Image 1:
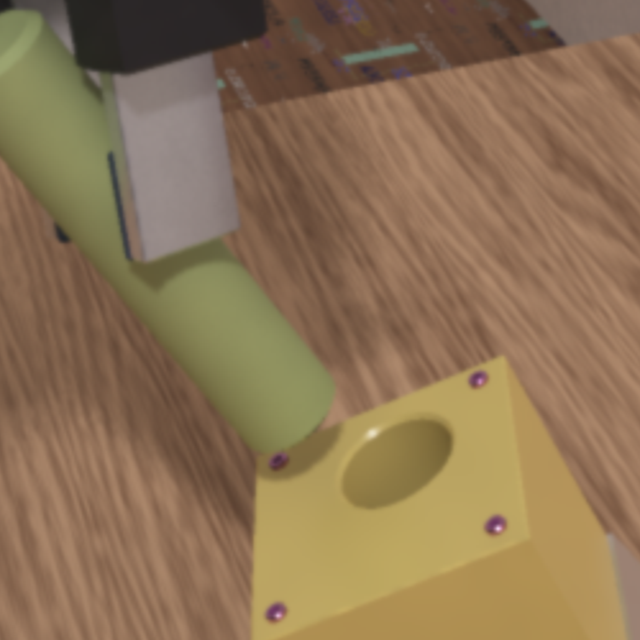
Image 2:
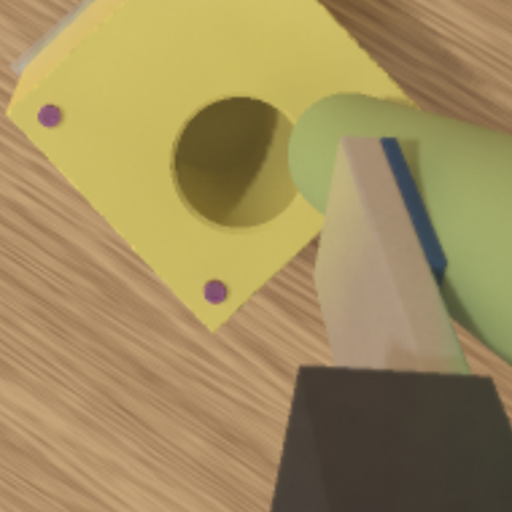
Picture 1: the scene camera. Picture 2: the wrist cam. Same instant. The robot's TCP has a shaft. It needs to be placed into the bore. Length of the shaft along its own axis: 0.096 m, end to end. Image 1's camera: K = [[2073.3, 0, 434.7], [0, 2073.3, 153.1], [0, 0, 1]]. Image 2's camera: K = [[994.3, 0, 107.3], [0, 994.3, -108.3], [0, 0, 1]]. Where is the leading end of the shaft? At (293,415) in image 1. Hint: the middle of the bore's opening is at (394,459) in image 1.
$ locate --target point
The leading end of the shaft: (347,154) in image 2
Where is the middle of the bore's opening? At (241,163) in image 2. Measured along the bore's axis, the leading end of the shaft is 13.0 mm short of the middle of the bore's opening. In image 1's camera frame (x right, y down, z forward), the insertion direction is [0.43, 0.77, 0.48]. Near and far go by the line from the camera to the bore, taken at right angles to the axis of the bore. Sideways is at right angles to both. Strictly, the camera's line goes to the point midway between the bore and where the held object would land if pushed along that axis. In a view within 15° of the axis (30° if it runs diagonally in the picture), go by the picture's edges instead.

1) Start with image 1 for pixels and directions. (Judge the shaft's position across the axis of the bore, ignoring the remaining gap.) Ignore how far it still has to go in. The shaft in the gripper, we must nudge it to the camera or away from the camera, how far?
To the camera, 11.4 mm.
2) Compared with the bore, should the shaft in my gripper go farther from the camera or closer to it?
It should go closer to the camera.
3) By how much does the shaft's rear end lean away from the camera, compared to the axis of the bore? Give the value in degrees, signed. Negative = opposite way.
-2
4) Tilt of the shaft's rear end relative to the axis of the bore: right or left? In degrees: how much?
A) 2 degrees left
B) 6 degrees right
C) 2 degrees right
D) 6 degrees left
D
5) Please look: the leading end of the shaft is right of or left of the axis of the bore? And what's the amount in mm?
Left, 11.5 mm
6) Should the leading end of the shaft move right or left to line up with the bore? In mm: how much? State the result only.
Right, 11.5 mm
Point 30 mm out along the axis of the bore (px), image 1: (322,343)
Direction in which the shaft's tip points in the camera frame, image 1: [0.49, 0.70, 0.52]
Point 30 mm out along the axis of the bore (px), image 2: (272,215)
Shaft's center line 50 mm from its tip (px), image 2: (467,215)
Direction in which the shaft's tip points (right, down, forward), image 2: [-0.03, 0.12, 0.99]
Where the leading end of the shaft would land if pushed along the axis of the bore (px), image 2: (328,136)
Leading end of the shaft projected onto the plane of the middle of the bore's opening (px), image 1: (324,463)
